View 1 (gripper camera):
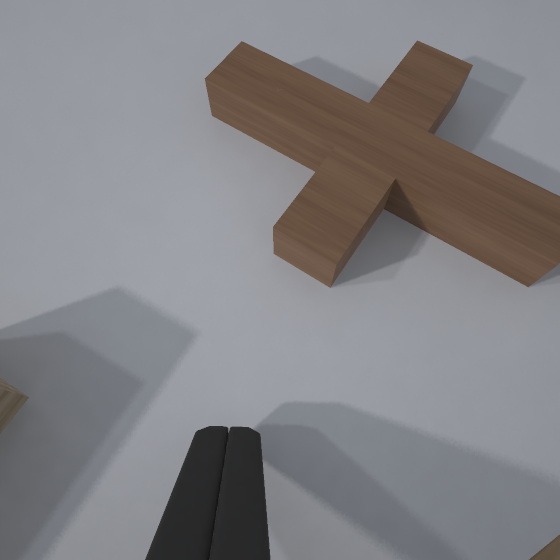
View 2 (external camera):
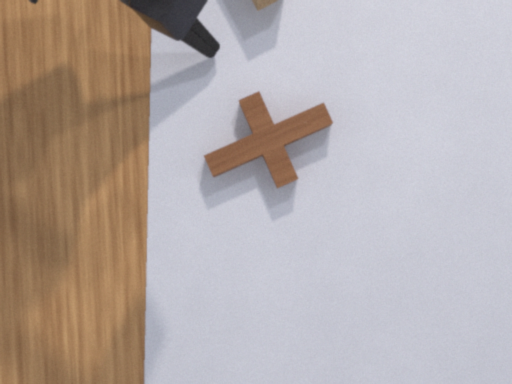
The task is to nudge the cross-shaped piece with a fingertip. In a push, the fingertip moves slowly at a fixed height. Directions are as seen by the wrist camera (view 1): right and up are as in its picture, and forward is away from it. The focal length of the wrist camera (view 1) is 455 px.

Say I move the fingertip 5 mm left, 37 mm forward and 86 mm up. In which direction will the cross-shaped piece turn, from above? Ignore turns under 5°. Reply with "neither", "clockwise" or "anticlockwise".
clockwise
